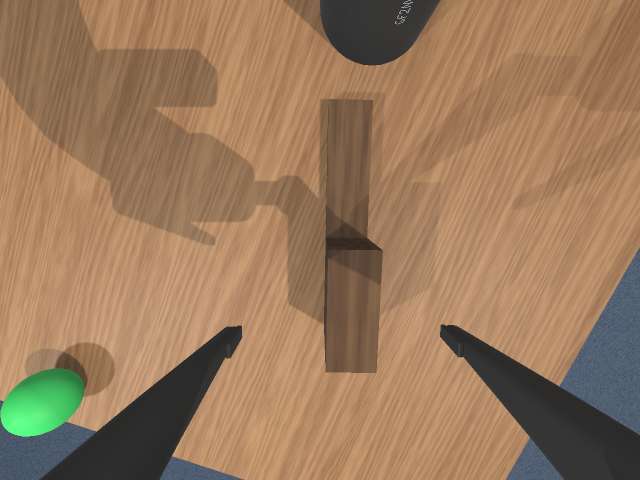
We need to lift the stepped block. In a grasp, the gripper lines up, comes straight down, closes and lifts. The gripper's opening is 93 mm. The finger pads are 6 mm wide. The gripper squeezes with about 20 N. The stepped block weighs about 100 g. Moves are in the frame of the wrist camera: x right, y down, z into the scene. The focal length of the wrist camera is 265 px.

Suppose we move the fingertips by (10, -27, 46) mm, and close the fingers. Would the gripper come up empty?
No.

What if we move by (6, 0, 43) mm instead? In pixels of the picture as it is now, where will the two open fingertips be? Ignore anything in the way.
(272, 307) and (418, 306)

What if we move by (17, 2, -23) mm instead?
(269, 357) and (512, 356)
